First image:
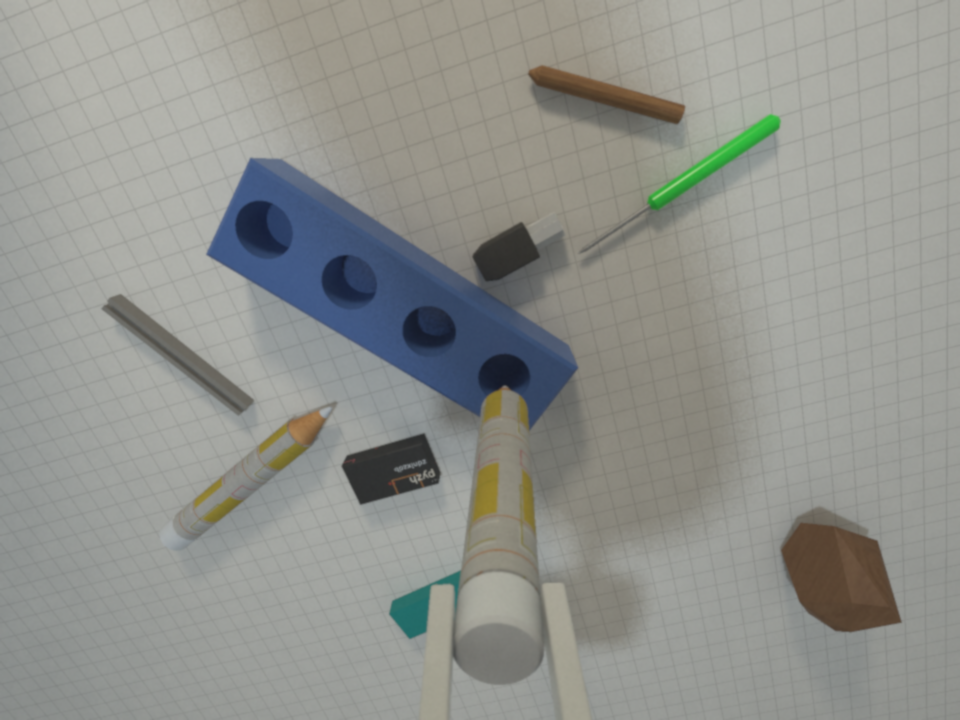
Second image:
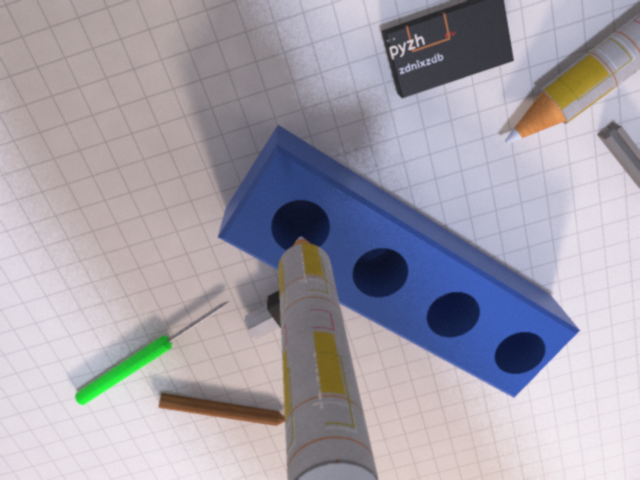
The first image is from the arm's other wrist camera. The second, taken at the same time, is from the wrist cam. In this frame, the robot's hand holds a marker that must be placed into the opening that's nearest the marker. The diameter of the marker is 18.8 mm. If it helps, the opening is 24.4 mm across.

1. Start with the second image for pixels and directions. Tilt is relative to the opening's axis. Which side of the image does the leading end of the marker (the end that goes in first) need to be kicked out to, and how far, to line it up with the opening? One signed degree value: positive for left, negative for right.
-2°
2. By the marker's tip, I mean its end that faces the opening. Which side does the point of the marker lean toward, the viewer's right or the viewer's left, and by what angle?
The viewer's left, 2°
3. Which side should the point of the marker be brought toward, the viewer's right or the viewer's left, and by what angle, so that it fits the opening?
The viewer's right, 2°
